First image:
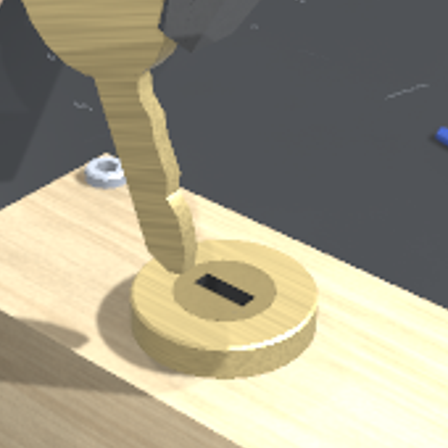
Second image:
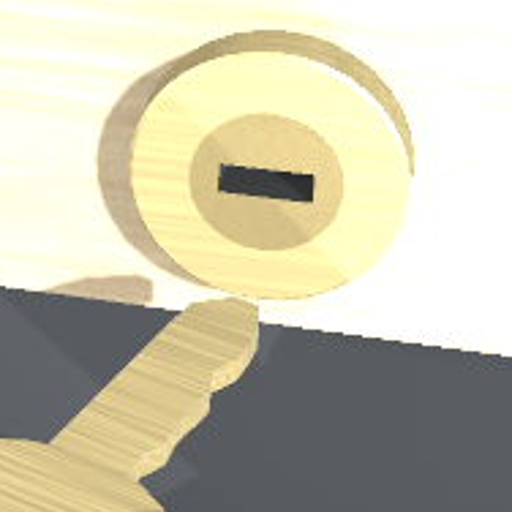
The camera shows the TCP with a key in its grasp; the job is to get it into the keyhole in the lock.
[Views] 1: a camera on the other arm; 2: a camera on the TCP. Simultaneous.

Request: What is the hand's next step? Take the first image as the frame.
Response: Tilt the key's rear end 16° right and 11° toward the camera, pivoting on its tip. Move the key 0.0057 m right and 0.0067 m away from the camera. Then guide it straight in.
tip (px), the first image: x=181, y=269
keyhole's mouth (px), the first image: x=224, y=290
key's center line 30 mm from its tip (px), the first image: x=115, y=50
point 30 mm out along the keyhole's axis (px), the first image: x=228, y=94
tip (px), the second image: x=245, y=311
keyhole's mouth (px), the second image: x=265, y=183
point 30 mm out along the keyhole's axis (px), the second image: x=212, y=368
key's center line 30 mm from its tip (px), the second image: x=68, y=495
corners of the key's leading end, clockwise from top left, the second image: x=234, y=296, x=258, y=304, x=256, y=326, x=232, y=317
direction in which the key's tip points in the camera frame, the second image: [0.55, -0.50, 0.66]
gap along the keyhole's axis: 0.0081 m
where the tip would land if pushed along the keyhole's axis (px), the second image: x=258, y=265
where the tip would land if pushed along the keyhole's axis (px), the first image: x=181, y=319
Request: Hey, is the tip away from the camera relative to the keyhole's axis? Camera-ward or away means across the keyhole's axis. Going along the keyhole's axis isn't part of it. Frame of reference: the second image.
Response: yes
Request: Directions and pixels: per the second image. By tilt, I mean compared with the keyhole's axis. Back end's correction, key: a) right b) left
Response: a
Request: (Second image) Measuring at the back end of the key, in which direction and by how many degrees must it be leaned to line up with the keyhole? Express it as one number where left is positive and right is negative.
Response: -19°
